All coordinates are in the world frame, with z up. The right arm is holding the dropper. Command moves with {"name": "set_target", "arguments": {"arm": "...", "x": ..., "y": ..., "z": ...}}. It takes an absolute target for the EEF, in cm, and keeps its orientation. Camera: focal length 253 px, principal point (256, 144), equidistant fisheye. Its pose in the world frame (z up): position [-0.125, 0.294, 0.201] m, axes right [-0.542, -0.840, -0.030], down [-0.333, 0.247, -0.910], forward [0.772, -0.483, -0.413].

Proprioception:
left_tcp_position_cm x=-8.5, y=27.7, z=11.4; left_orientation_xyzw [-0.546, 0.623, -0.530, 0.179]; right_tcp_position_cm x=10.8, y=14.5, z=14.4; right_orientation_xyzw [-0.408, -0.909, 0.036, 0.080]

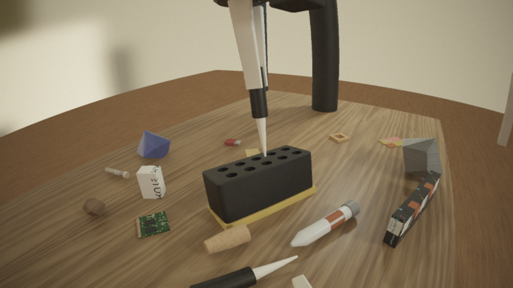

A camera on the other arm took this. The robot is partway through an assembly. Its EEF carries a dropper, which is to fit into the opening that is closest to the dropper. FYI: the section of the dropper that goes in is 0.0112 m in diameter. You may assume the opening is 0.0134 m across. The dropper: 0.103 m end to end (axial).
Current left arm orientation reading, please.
[-0.546, 0.623, -0.530, 0.179]

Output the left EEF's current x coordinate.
-8.5 cm
